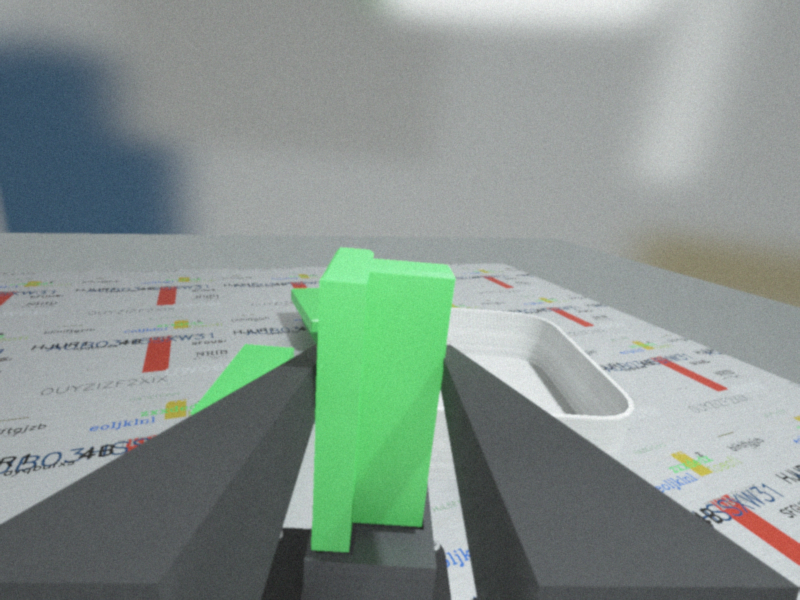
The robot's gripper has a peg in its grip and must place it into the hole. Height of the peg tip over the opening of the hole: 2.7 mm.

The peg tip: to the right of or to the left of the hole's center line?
left
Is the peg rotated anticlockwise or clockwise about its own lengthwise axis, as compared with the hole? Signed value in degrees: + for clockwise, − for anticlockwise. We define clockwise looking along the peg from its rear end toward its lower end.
0
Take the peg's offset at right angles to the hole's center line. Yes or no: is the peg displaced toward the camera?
Yes
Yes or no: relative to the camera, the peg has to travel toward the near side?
No
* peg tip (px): (370, 512)
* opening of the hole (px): (373, 512)
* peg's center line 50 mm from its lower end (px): (381, 387)
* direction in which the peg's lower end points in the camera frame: [-0.09, 0.94, 0.32]
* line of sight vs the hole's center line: 45 deg
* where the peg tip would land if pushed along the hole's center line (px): (369, 518)
